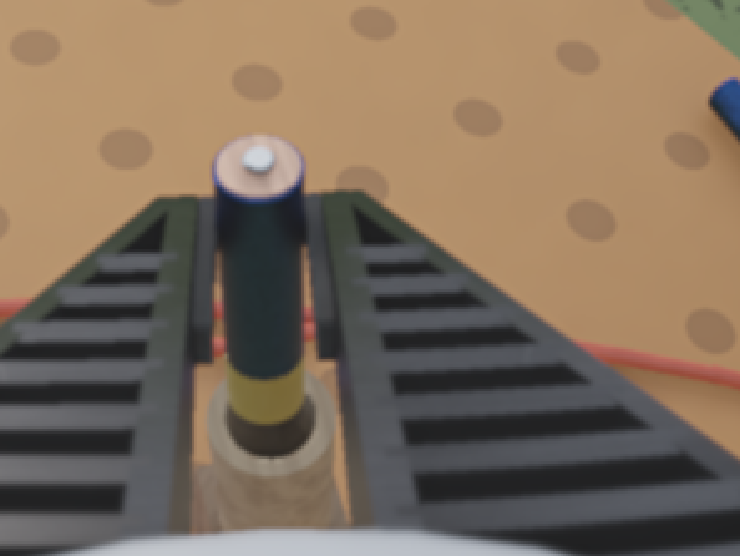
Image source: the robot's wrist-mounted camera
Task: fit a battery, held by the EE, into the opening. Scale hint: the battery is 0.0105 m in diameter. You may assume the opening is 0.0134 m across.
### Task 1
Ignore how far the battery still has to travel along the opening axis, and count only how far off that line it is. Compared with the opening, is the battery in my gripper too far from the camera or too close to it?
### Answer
It's too close to the camera.

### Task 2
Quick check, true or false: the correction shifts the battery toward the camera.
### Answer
False

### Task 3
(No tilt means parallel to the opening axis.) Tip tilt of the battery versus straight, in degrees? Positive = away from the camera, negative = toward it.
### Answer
-7°

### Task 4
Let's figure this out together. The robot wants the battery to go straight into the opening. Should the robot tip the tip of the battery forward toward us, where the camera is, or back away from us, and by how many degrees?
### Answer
Back away from us, 7 degrees.

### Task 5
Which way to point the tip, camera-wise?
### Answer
Away from the camera.
